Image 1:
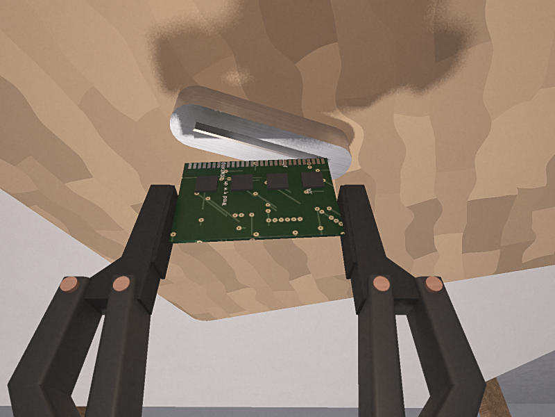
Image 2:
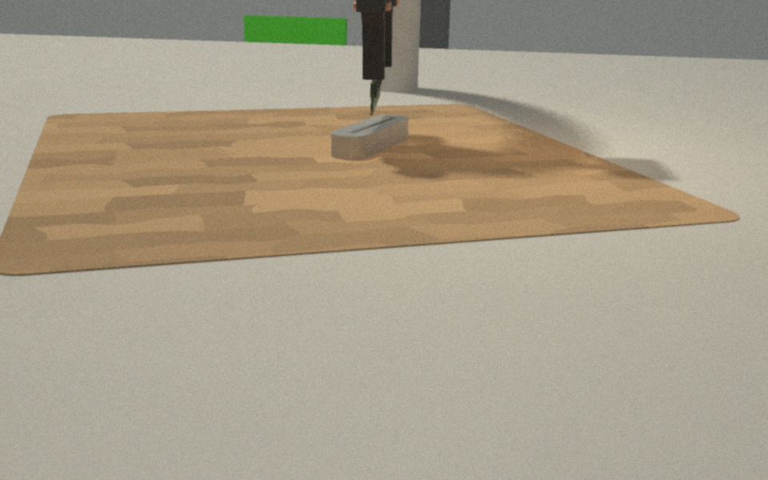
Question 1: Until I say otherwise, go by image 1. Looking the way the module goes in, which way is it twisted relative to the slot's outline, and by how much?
Counterclockwise, 20°
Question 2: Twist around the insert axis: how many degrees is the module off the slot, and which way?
20°, counterclockwise
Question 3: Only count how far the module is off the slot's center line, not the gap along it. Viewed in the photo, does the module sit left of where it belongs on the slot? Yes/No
Yes
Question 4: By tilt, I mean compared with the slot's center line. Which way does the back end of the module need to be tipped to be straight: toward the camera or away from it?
The back end needs to be tipped away from the camera.
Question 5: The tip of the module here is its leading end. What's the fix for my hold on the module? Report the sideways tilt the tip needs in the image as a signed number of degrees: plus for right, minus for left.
3°
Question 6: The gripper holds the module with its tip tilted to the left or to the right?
The tip is tilted to the left.
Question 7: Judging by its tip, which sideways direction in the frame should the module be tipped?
Right
